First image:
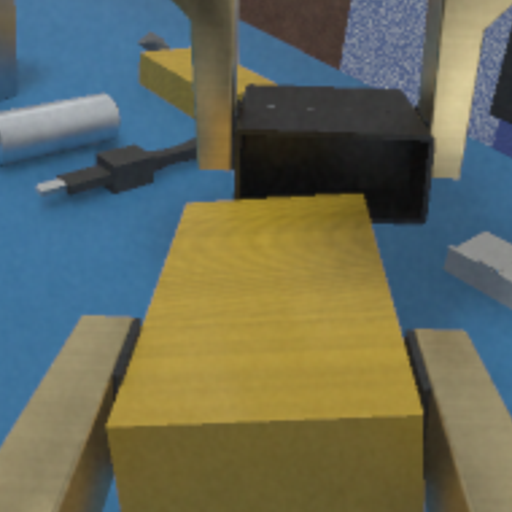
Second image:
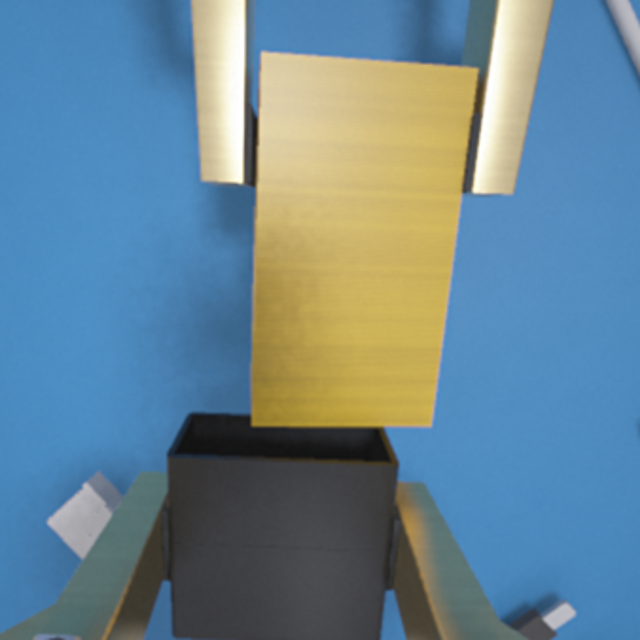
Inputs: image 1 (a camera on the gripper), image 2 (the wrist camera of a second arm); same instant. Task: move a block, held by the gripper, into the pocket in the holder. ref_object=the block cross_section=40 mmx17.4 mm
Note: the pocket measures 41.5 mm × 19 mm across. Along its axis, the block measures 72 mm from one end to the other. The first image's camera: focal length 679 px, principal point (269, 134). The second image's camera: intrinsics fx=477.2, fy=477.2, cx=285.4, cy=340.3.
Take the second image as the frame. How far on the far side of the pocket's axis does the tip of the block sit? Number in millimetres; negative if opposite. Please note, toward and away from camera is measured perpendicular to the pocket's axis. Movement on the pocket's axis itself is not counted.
15
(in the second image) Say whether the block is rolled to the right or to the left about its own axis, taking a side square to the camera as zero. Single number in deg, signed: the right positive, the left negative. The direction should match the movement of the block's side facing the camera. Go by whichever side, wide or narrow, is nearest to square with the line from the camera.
12
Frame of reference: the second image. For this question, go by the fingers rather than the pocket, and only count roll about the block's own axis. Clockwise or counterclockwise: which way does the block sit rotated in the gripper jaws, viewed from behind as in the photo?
Counterclockwise
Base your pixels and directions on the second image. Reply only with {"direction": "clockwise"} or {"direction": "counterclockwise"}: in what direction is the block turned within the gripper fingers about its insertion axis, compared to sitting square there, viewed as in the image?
{"direction": "counterclockwise"}
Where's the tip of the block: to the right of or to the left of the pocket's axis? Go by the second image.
right
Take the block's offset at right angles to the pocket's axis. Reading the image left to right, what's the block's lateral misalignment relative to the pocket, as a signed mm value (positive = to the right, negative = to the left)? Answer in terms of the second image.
+11 mm
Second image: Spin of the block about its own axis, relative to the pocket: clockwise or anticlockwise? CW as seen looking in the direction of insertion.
anticlockwise
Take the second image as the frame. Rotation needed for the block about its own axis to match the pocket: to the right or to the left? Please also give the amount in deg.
left, 6°
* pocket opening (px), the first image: (332, 177)
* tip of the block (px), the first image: (276, 233)
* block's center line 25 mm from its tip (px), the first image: (274, 289)
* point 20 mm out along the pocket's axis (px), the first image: (339, 215)
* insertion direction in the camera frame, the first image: [0.02, -0.31, 0.95]
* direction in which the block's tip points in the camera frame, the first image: [0.03, -0.30, 0.95]
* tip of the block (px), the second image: (335, 410)
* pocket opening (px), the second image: (283, 436)
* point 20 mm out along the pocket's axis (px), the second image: (287, 343)
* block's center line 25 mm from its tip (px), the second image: (343, 306)
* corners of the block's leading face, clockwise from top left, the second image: (250, 396), (405, 397), (431, 426), (251, 426)
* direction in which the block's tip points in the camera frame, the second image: [-0.04, 0.97, 0.26]
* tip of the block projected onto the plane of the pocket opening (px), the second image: (335, 412)
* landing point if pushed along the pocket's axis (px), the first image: (276, 232)
